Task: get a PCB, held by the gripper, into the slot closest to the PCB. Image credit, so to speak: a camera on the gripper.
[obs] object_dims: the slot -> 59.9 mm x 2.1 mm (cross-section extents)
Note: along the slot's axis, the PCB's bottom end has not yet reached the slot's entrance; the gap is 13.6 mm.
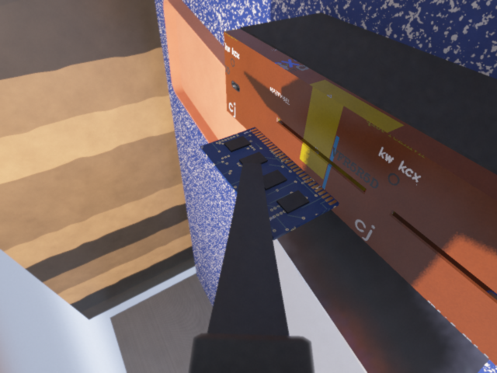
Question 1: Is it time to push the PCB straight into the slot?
Yes. It's lined up and straight, so guide it straight in.
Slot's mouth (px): (315, 150)
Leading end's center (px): (291, 160)
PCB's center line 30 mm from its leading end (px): (232, 186)
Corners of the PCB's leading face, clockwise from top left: (256, 127), (337, 201), (336, 203), (256, 130)
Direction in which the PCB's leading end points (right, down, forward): [0.85, -0.37, 0.37]
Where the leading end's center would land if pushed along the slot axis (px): (315, 151)
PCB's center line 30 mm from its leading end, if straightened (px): (232, 185)
